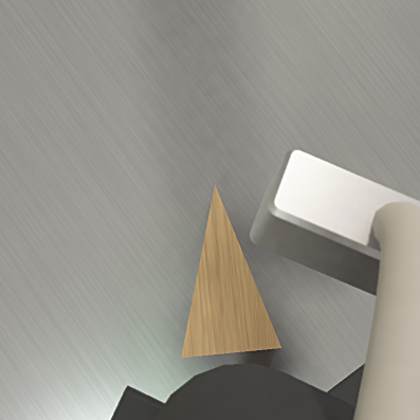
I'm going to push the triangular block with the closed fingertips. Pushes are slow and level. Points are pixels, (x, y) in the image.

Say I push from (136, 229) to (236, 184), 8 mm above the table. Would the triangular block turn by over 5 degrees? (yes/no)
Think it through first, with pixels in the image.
In the image, it goes mostly right.
The center of mass is at (225, 294).
The push's line passes above the center of mass.
Pushing right, above the center of mass, turns it clockwise.
Answer: yes
